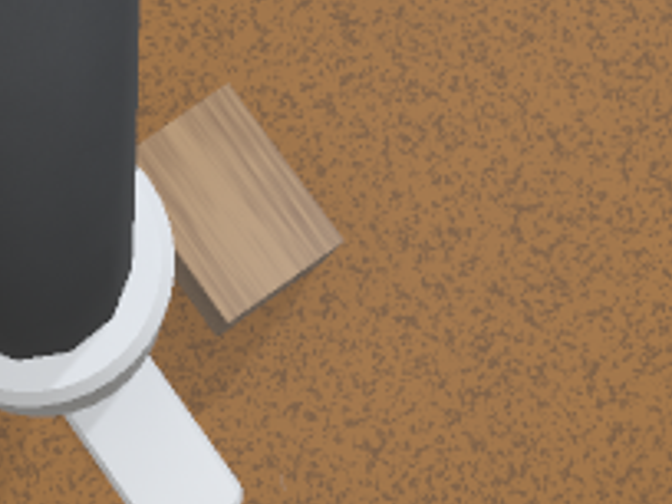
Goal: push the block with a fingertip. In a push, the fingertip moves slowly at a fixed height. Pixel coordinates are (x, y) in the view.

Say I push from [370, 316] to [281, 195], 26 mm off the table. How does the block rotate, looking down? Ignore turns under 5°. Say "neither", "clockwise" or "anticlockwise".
anticlockwise
